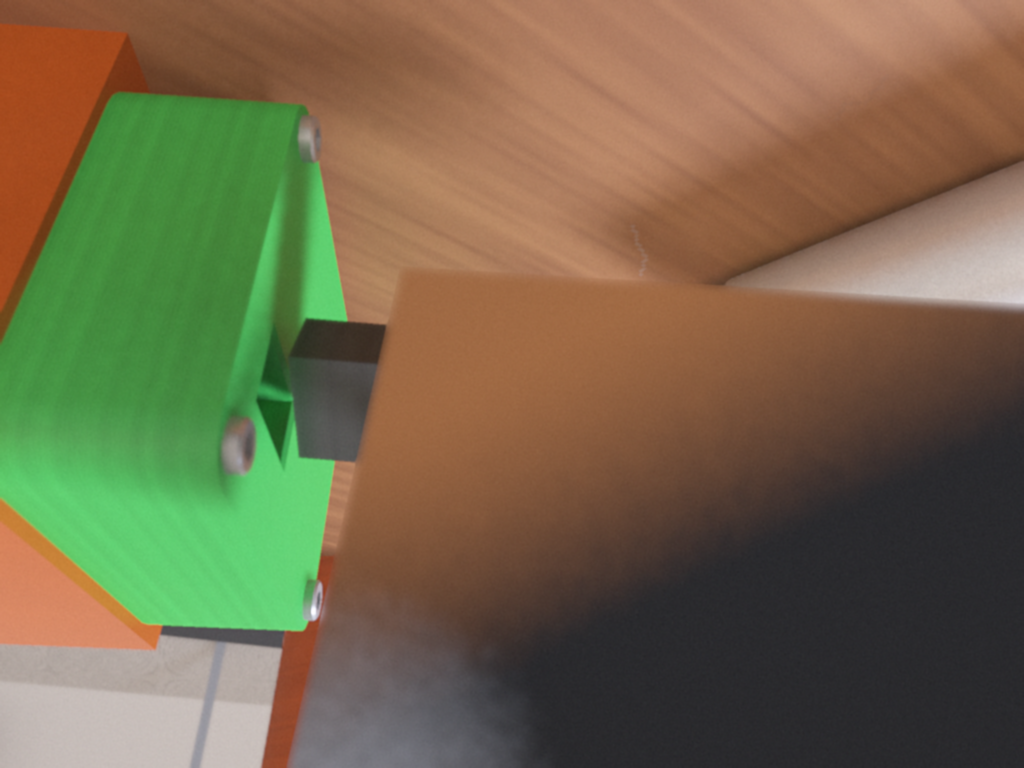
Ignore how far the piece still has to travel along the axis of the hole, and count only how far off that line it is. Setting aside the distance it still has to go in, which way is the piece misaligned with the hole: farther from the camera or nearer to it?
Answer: Farther

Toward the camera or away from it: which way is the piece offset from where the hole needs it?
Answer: Away

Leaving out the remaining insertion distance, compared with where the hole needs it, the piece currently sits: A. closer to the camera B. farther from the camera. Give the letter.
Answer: B

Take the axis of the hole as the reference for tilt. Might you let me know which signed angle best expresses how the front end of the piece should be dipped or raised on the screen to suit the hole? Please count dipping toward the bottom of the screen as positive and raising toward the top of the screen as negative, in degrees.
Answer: +1.7°

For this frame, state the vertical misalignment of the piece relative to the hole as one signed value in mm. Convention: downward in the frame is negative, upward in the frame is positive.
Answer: +1.8 mm
